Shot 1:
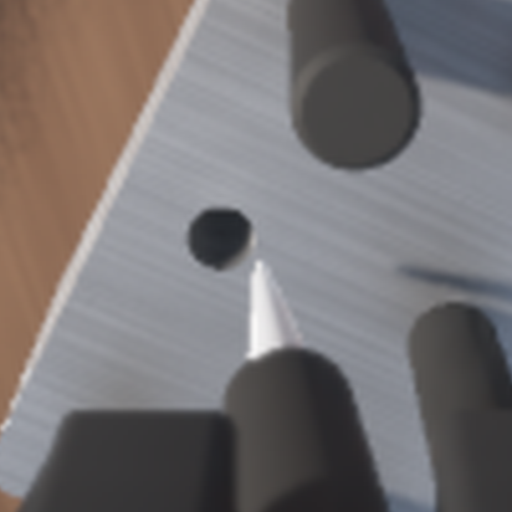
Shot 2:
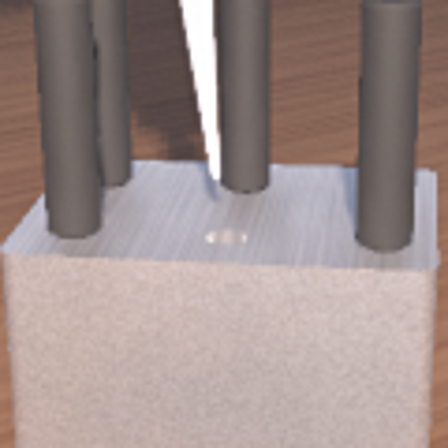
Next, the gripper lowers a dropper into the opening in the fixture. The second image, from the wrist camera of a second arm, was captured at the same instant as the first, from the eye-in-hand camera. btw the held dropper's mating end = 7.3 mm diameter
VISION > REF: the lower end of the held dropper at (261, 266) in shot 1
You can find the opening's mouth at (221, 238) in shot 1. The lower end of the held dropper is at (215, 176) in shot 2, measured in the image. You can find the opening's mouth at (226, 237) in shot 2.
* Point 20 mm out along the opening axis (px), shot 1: (214, 297)
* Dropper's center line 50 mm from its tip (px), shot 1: (292, 430)
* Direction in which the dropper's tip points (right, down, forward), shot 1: [-0.10, -0.16, 0.98]
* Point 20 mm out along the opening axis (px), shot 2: (225, 146)
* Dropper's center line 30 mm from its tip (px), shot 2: (200, 35)
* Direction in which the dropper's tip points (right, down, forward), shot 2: [0.11, 0.94, 0.32]
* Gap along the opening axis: 11.9 mm
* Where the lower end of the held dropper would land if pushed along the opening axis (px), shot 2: (216, 229)
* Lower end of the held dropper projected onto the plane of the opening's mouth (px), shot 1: (262, 233)
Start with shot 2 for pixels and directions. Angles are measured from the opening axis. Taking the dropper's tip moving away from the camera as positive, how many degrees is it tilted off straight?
-2°
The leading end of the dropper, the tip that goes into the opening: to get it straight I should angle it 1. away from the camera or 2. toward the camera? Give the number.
1
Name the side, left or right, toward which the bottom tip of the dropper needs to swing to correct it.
left
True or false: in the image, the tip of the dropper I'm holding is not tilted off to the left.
True
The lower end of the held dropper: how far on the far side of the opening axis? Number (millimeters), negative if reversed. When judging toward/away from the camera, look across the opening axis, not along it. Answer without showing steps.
4.8
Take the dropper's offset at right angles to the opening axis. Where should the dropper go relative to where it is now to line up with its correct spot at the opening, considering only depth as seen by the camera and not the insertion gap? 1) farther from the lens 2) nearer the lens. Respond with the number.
2
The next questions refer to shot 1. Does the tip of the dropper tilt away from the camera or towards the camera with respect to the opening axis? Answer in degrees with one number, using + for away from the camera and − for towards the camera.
4
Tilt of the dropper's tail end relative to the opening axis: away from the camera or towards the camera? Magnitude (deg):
Towards, 4°
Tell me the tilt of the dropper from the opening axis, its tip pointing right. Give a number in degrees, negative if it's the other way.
-3
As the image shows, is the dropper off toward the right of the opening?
Yes
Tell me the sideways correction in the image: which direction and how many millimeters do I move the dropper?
Left, 5.1 mm
